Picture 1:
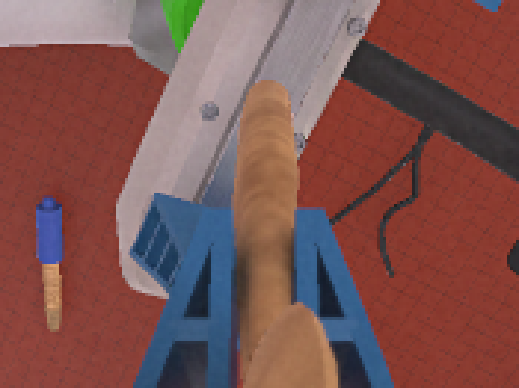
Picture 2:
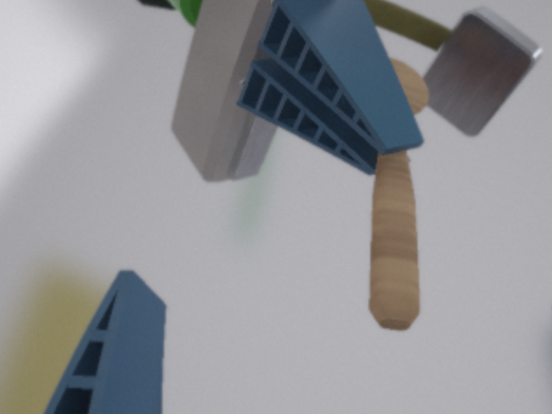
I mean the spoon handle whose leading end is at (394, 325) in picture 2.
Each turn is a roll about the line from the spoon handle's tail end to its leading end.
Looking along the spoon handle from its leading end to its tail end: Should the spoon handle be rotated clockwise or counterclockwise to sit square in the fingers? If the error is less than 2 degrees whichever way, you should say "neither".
clockwise
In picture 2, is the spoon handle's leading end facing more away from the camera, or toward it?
toward
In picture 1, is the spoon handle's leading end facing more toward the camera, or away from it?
away
